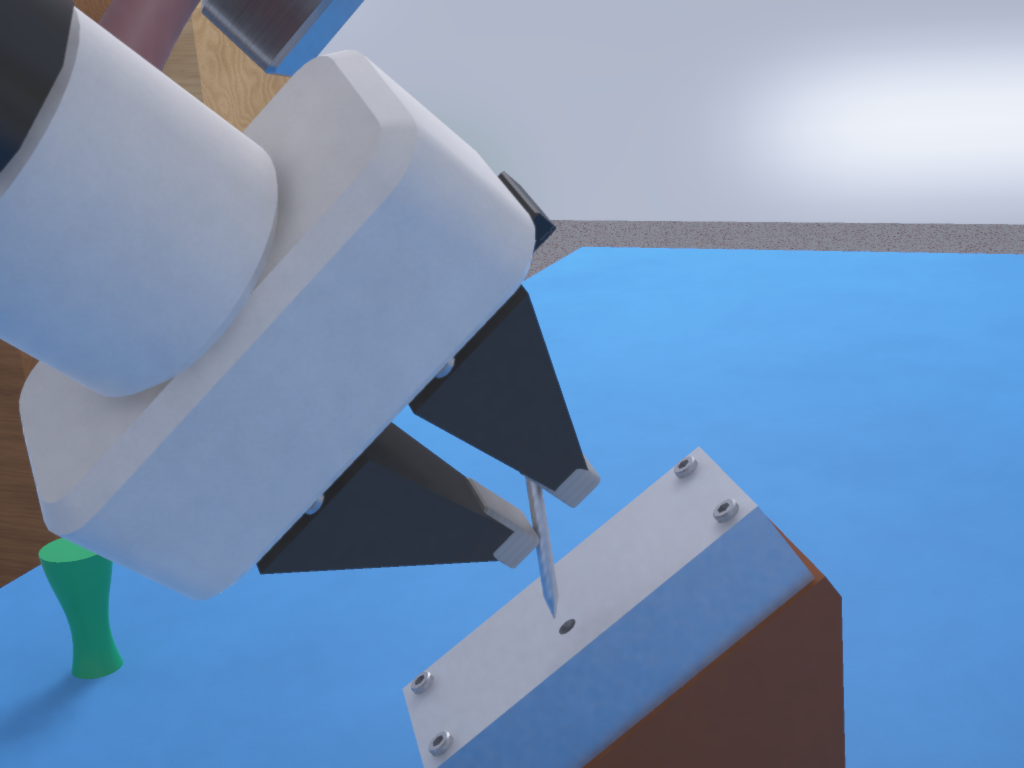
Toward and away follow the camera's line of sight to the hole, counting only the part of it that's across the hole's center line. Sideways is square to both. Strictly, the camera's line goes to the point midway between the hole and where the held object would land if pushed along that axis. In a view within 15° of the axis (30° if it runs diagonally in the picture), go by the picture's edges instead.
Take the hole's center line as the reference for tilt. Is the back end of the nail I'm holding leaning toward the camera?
No.
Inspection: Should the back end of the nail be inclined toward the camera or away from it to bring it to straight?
The back end should be inclined 13° toward the camera.
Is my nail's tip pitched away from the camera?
No.
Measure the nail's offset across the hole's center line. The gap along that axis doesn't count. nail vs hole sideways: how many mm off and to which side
1 mm, left
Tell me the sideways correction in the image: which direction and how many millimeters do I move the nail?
Right, 1 mm
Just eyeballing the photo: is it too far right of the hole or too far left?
It's too far left.
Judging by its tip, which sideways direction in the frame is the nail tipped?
Left
